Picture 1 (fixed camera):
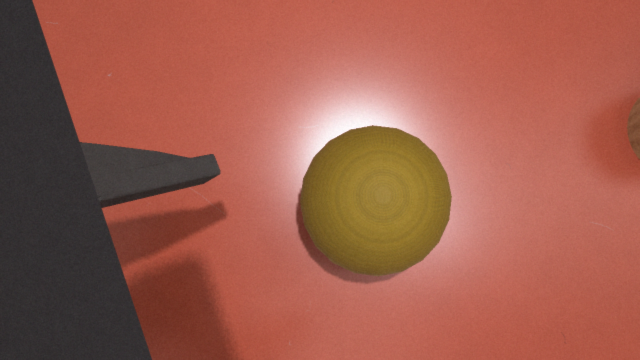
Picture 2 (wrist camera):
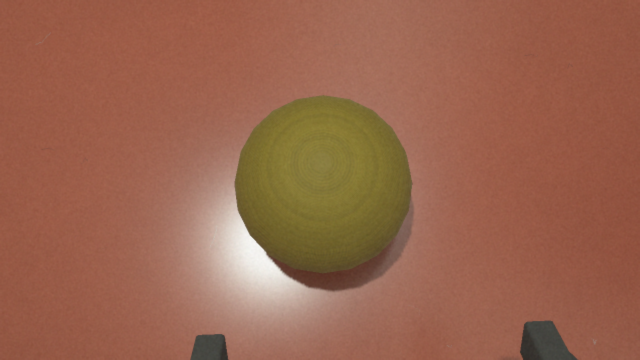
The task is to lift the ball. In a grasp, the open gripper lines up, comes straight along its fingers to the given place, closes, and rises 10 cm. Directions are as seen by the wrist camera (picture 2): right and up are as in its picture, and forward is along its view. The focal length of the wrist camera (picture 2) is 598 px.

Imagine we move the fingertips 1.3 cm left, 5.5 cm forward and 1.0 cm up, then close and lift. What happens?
A finger catches its edge, and pushes it aside.

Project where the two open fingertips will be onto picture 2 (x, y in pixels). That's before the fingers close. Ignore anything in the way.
[214, 268] and [423, 260]

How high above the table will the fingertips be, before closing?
1.7 cm

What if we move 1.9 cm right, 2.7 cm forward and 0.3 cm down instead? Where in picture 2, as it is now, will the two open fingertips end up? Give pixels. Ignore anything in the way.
[312, 333] and [559, 323]

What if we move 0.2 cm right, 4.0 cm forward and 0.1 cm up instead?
[254, 307] and [481, 297]

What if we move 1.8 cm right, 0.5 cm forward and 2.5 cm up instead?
[308, 238] and [591, 226]

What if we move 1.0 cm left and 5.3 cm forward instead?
[220, 301] and [432, 292]

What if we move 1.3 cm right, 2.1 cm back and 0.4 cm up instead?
[275, 356] and [623, 342]
